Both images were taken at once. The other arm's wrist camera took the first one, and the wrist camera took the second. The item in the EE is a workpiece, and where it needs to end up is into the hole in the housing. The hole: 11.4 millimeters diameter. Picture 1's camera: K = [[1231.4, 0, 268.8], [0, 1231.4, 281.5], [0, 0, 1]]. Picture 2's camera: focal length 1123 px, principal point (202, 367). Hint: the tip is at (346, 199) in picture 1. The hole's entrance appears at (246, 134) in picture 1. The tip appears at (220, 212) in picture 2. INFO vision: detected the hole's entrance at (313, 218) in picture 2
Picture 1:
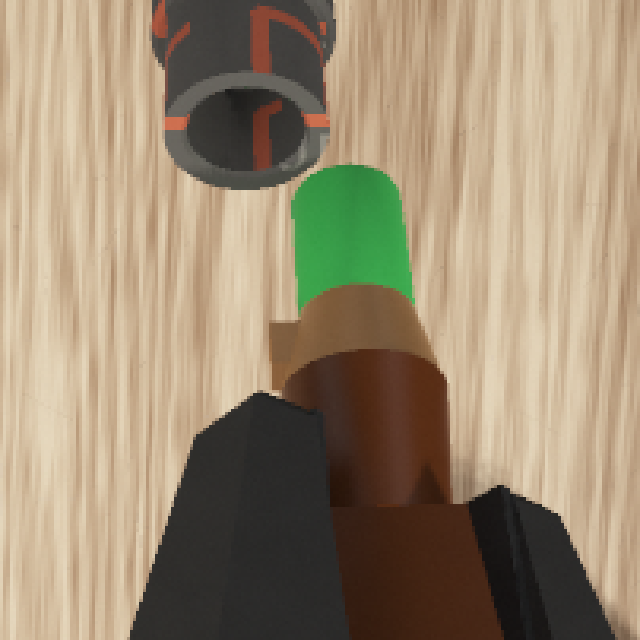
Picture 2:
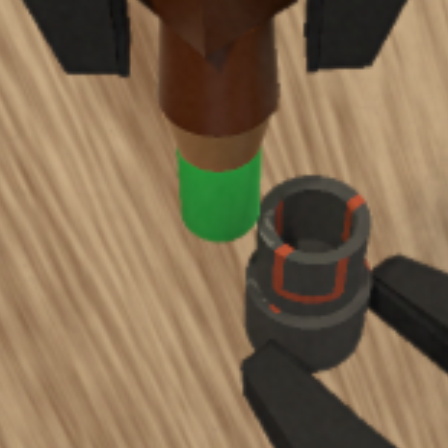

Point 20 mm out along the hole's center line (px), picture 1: (250, 302)
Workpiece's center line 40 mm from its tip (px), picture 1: (380, 572)
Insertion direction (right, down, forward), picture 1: [-0.03, -0.79, 0.61]
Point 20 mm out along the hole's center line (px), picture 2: (323, 117)
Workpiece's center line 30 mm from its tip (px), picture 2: (217, 49)
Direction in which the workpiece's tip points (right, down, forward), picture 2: [0.02, 0.52, 0.86]
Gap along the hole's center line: 1.0 mm
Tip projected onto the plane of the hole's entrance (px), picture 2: (220, 217)
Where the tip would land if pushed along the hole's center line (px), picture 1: (345, 191)
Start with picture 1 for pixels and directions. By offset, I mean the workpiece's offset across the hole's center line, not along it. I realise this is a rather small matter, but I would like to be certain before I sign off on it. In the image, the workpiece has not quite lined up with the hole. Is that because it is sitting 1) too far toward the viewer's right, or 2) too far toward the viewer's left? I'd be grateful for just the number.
1
